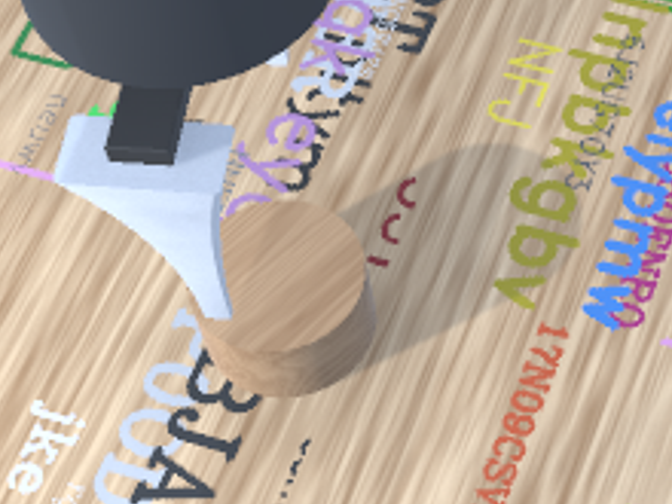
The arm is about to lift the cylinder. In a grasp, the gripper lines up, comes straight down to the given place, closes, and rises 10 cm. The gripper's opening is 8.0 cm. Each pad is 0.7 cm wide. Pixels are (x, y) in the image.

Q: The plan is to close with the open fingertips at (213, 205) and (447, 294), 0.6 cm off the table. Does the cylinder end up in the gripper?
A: No.
